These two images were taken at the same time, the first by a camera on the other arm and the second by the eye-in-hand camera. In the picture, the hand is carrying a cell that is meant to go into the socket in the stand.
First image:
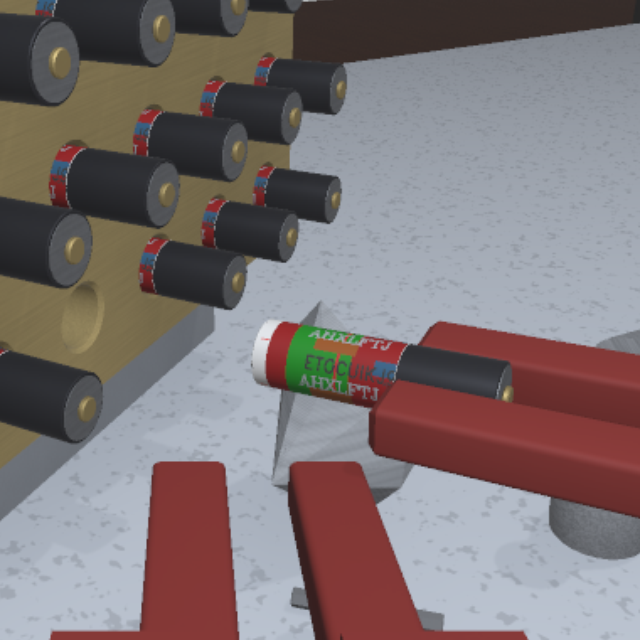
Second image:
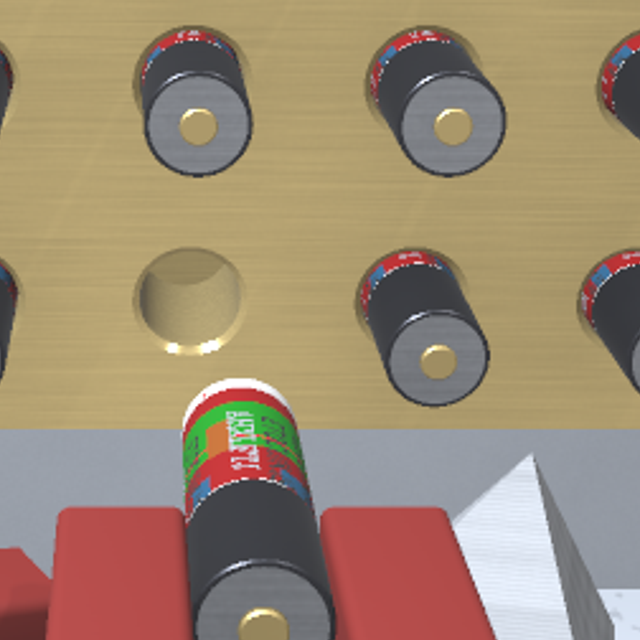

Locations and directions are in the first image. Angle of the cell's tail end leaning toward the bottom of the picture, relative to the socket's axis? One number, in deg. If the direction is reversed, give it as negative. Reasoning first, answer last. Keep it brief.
Tip at x=264, y=351
50 mm back along its center line: x=503, y=398
If it were straight, that would be at x=503, y=407
The difference has a component of 8.5 px toward the top of the picture
At about 5.25 px/mm, that's 8.5 / 5.25 = 1.6 mm
Its tail end leans asin(1.6 / 50) = 2° that way, so its tip points toward the bottom of the picture
So: -2
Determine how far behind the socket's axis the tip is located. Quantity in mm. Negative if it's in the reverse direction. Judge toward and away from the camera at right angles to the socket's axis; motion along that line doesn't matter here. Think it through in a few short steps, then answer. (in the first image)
The first image: tip at x=264, y=351, socket at x=83, y=317
The second image: tip at x=239, y=430, socket at x=190, y=301
Let g be the gap along the axis, d the offset away from the first image's camera, and s the offset downward in the first image
s ≈ -1.7 mm
In the first image it looks 39.1 mm out along the axis: 0.85 g + 0.53 d = 39.1
In the second image it looks 4.7 mm across the axis (right is positive): 0.81 d - 0.59 s = 4.7
Solving: g = 43.2 mm, d = 4.6 mm
So: +4.6
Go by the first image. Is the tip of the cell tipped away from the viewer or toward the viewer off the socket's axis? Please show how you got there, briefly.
If it were straight, the cell would be seen about 69° from end-on
It's seen about 67° from end-on
Its tail end leans 69 - 67 = 2° toward the viewer, so its tip points away from the viewer
So: Away
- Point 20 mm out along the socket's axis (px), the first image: x=159, y=335
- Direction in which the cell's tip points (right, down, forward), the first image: [-0.87, -0.16, 0.47]
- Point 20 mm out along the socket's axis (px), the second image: x=194, y=353
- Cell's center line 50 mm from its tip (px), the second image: x=263, y=628
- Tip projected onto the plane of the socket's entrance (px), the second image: x=222, y=306
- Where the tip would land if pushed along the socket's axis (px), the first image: x=95, y=312
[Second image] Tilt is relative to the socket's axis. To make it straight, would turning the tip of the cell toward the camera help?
Yes
